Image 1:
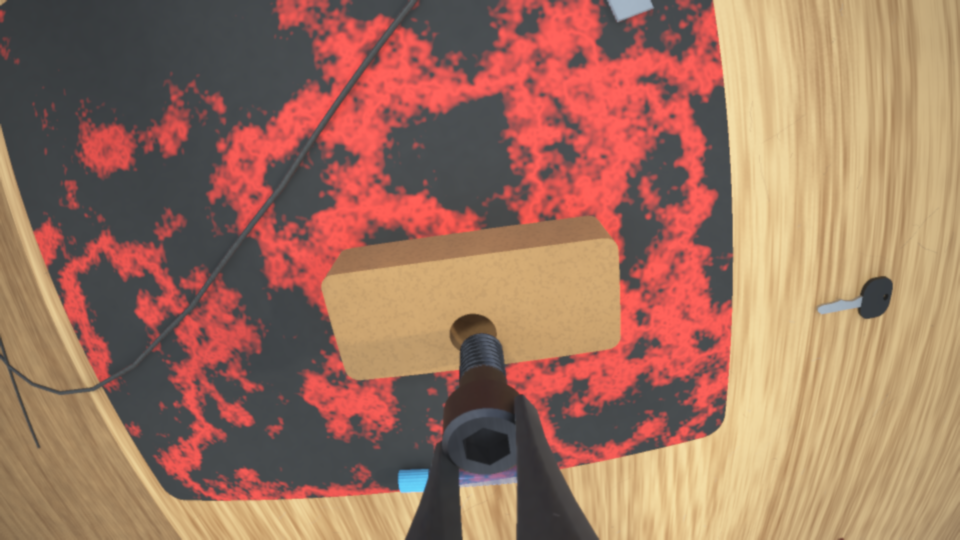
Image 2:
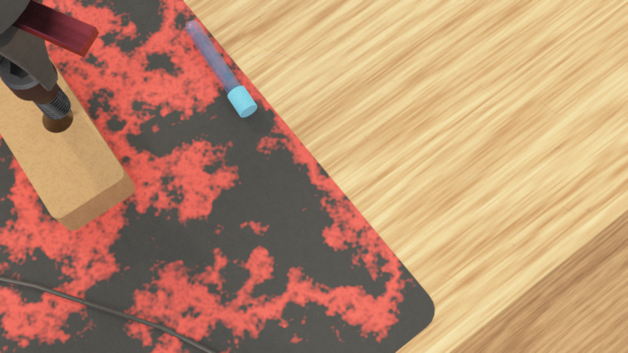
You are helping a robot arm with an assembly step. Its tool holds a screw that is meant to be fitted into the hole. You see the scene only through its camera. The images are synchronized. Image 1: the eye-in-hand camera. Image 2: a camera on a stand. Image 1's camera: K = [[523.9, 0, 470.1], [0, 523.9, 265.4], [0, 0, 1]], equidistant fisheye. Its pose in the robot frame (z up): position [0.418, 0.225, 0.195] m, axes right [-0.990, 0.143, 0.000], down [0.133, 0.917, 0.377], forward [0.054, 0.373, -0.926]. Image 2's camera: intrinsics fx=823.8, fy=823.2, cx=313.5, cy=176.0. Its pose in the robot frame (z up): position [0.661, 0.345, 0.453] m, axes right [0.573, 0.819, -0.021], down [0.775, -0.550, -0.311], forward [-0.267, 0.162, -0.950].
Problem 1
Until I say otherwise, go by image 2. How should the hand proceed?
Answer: Shift the screw 0.002 m left and 0.004 m down in the image. Then slide it straight in.

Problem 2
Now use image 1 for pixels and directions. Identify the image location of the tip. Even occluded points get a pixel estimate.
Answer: (481,351)

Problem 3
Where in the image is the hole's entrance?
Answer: (473,334)

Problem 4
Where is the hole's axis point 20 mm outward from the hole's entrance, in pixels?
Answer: (473,364)

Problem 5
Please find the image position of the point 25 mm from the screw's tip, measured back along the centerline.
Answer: (483,391)

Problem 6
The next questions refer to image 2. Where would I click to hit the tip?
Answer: (57,107)

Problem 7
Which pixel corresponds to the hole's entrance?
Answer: (57,118)

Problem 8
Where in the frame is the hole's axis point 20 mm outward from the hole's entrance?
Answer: (45,104)

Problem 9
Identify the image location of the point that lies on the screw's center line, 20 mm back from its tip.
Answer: (44,92)

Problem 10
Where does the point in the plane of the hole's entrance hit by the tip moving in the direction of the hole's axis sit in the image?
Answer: (61,111)

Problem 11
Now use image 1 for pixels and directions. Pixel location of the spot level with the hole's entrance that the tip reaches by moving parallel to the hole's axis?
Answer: (480,341)
